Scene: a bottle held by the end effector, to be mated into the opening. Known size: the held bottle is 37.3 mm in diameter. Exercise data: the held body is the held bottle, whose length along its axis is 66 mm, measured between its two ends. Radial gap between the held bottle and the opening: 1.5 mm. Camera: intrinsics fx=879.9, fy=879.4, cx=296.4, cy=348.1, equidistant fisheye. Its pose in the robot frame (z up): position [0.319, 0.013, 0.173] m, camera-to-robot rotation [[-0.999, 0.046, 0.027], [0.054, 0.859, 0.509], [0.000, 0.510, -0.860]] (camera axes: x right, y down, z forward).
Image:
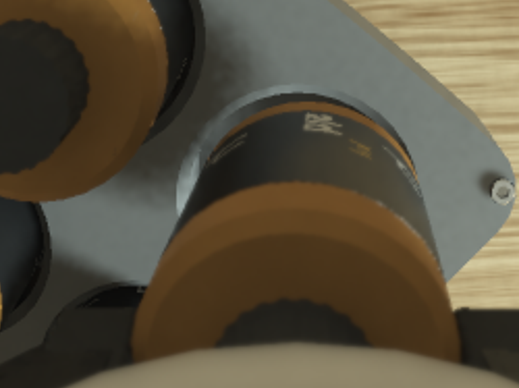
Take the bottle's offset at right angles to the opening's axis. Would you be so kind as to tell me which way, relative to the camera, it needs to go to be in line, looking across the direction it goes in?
Away from the camera
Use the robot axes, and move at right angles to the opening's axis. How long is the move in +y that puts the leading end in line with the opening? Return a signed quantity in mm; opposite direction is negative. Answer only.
4.0
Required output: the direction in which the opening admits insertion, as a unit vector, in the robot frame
[0.00, 0.00, -1.00]
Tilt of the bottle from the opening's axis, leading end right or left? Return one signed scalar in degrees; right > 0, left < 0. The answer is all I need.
2
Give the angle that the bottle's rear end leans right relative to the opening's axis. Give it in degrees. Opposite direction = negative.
-2
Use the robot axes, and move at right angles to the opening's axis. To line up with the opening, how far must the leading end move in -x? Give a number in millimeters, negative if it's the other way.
-2.0
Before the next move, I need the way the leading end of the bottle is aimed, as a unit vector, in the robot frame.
[-0.04, 0.03, -1.00]
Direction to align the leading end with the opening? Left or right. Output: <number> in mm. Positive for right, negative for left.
-1.9
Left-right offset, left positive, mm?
-1.9 mm
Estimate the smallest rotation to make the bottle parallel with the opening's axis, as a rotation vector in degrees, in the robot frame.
[-2, -2, 0]
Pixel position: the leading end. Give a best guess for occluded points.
(308, 208)
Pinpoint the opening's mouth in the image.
(297, 202)
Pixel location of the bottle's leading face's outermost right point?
(408, 208)
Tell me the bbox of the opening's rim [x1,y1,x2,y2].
[187, 95, 407, 300]
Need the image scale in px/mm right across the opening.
5.5
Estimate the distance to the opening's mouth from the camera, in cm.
16.0 cm
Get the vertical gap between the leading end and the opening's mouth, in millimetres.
13.3 mm
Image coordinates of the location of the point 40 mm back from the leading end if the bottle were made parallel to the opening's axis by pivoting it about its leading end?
(312, 325)
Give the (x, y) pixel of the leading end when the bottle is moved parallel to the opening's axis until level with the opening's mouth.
(307, 181)
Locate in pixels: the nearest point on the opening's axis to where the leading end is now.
(297, 231)
